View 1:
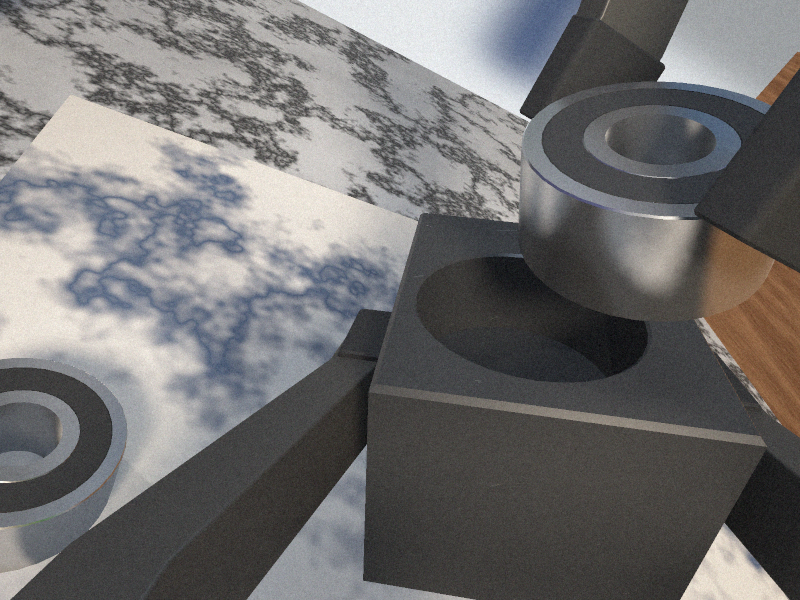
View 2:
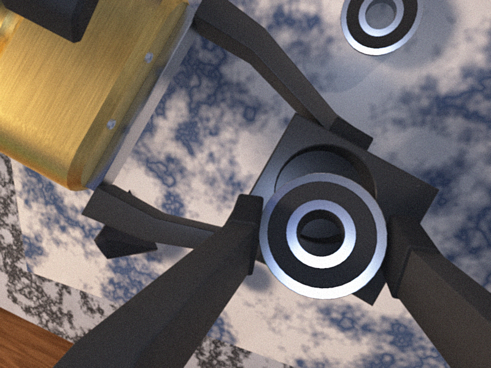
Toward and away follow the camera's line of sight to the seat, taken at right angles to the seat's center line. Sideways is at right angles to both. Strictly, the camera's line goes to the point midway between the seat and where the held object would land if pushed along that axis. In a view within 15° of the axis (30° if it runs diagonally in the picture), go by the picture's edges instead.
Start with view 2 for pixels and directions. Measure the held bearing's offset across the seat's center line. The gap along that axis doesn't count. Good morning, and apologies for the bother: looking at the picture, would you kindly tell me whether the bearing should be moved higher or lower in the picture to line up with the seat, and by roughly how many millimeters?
Higher, by 18.9 mm
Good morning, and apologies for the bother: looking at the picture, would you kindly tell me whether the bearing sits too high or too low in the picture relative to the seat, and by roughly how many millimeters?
Too low, by 18.9 mm
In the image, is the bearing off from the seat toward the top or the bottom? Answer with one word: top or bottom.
bottom
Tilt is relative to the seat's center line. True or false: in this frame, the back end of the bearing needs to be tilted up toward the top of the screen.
False
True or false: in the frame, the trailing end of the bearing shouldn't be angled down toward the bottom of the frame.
False
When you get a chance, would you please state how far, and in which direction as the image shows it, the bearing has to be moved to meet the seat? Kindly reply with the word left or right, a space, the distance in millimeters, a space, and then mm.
right 4.0 mm
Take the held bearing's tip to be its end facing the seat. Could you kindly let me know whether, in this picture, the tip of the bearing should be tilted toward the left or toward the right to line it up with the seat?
The tip should be tilted toward the left.
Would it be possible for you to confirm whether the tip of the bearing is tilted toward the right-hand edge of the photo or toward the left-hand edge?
It is tilted toward the right-hand edge.
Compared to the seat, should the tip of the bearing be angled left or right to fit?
Left.
